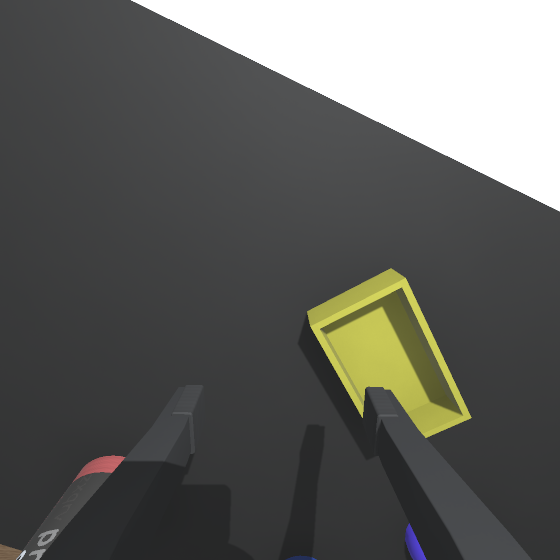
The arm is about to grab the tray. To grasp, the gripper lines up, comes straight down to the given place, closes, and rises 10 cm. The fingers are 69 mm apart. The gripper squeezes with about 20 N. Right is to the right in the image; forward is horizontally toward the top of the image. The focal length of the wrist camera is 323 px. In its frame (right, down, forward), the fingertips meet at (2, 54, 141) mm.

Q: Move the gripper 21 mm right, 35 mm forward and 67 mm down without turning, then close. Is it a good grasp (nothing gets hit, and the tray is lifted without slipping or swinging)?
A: No.

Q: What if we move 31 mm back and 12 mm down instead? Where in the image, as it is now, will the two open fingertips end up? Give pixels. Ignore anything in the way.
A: (215, 442) and (354, 443)
